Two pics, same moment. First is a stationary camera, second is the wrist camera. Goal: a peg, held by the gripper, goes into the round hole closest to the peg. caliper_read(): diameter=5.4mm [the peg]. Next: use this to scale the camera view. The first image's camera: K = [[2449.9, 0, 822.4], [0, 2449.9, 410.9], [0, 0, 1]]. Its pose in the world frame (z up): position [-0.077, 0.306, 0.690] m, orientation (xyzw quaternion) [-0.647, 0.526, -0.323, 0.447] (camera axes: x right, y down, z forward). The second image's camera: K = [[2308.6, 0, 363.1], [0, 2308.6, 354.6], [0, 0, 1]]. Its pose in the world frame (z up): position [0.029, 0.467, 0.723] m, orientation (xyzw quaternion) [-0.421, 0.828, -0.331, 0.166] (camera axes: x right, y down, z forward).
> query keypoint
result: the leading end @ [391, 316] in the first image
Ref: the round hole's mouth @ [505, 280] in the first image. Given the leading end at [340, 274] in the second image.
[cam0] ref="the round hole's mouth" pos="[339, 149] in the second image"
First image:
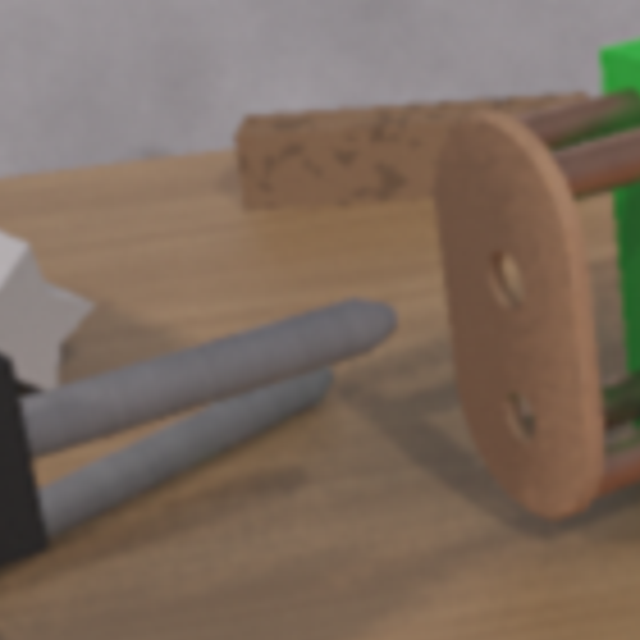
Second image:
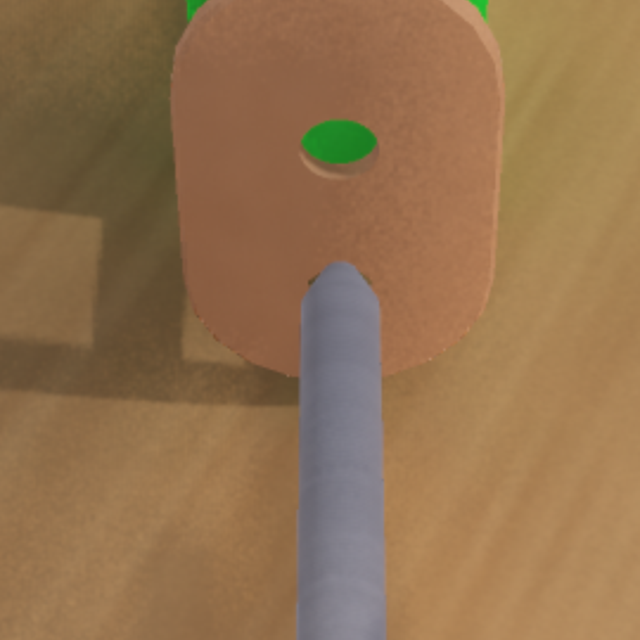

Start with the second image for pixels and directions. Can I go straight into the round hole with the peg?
Yes. It's lined up and straight, so slide it straight in.
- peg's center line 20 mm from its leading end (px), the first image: [197, 376]
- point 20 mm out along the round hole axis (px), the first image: [325, 336]
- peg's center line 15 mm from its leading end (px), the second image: [340, 437]
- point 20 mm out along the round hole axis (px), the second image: [340, 348]
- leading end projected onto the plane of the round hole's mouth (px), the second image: [339, 149]
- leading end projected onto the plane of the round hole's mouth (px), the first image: [505, 280]
